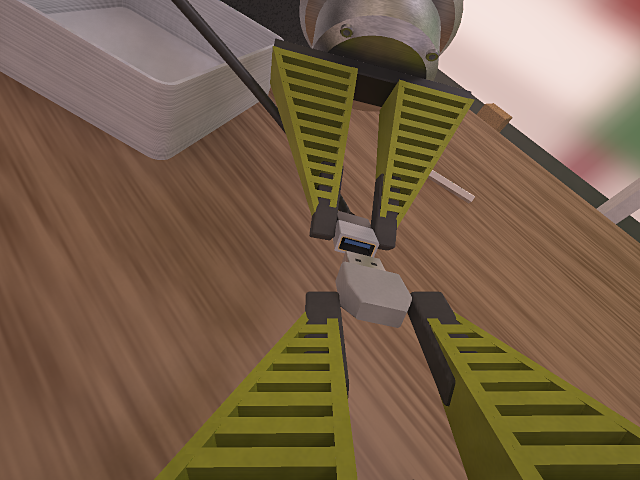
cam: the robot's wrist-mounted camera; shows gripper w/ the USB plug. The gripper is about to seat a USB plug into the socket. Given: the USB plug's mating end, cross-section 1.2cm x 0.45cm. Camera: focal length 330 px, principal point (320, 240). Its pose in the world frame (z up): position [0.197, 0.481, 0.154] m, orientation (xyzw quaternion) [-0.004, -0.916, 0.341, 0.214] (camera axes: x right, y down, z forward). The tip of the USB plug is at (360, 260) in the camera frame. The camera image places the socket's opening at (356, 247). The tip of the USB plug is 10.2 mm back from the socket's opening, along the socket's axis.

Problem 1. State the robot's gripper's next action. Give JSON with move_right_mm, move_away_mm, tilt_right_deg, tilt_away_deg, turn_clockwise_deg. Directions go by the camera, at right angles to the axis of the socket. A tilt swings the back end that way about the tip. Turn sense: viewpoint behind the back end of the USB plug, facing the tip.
{"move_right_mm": 0.0, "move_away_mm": 0.0, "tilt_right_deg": -2, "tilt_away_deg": 1, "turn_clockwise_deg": 1}
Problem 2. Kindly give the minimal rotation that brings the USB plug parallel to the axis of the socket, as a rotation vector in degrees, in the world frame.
[-2, 1, 0]
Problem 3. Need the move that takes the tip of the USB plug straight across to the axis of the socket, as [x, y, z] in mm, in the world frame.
[0.0, 0.0, 0.0]
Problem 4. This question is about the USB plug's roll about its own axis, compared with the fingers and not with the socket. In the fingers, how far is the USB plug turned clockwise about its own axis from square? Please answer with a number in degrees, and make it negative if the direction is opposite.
15.3
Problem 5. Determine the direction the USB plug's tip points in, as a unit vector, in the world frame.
[-0.26, -0.88, -0.40]
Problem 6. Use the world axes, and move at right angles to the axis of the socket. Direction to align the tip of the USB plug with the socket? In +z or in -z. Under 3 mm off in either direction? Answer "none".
none
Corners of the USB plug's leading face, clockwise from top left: (345, 250), (380, 258), (375, 270), (341, 262)
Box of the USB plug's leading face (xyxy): [341, 250, 380, 270]
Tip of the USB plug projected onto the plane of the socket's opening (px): (356, 247)
